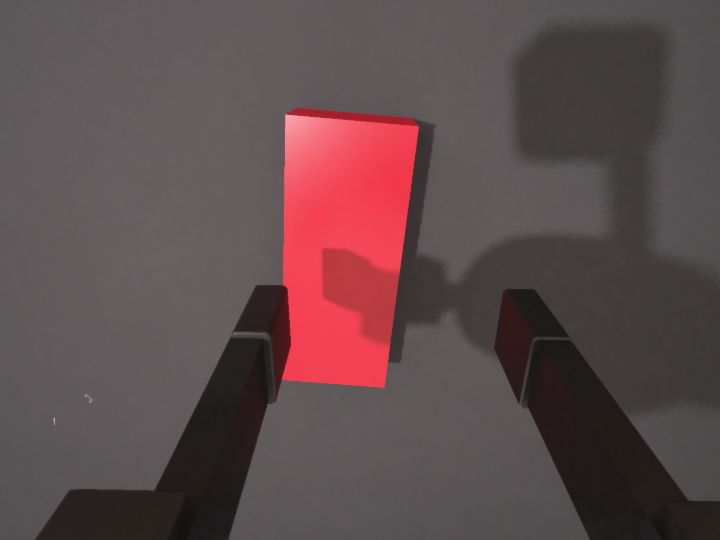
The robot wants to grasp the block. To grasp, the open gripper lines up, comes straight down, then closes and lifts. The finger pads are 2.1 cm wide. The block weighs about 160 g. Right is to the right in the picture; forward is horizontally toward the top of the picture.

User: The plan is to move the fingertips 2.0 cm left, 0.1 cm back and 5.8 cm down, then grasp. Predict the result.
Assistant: It's held firmly, and lifts cleanly.
